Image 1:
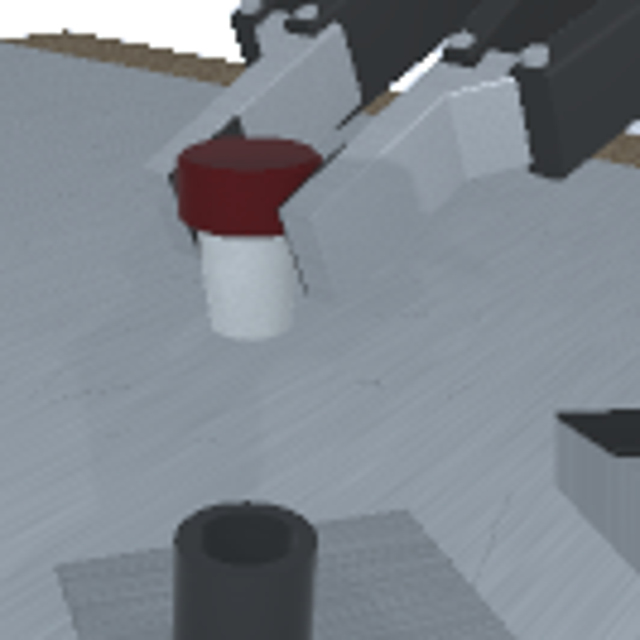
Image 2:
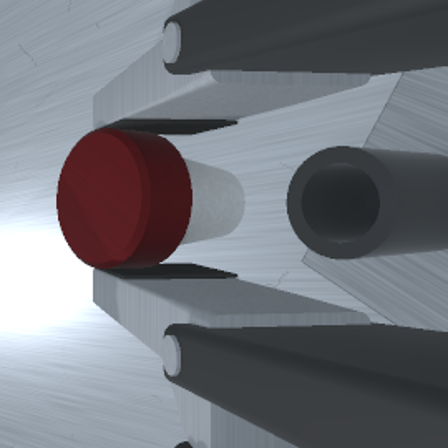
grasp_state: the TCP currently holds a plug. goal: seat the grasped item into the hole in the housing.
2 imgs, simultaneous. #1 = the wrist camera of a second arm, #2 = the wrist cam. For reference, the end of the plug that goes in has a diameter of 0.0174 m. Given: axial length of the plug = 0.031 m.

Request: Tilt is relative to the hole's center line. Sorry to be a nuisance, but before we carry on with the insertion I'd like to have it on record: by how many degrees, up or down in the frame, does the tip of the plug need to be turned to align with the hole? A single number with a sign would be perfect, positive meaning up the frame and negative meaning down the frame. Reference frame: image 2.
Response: +2°
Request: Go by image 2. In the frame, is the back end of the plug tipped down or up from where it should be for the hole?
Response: up
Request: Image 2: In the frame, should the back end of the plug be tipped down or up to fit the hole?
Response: down
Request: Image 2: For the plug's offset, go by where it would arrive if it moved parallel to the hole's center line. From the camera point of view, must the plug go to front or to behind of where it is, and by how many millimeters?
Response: To front, 1 mm
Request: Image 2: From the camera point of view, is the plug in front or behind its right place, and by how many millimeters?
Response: Behind, 1 mm
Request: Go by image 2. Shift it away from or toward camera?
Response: Toward
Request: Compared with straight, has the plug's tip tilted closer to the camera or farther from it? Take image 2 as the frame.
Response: Closer to the camera.
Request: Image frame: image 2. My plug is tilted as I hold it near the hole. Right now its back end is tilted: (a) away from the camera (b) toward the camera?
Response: a
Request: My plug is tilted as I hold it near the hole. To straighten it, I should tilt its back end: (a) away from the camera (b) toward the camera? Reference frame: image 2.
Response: b
